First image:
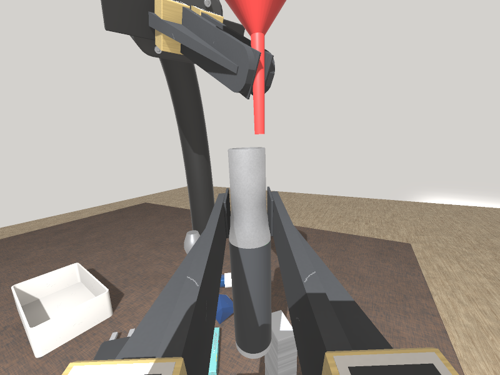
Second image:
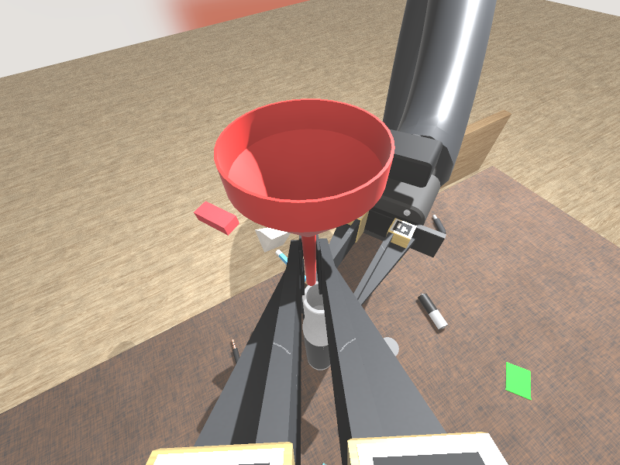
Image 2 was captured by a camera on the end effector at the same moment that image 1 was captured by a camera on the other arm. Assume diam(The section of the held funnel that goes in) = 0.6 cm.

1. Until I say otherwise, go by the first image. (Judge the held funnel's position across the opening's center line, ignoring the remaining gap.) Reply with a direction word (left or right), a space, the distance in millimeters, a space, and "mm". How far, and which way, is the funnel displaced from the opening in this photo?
right 7 mm

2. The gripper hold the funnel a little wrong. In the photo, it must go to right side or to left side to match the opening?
Left side

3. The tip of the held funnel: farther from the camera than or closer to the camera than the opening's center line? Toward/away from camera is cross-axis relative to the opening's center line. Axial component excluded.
Closer
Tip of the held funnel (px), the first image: (259, 134)
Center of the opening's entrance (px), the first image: (246, 148)
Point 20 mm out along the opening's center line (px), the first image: (245, 105)
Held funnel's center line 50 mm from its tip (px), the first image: (257, 11)
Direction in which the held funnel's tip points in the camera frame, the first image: [0.03, 0.97, 0.26]
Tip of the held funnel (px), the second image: (311, 281)
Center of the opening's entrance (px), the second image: (320, 296)
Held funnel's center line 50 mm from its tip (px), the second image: (307, 215)
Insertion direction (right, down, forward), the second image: [0.04, 0.61, 0.79]
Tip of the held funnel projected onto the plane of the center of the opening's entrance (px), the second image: (311, 287)
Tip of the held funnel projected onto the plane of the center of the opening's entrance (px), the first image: (259, 148)
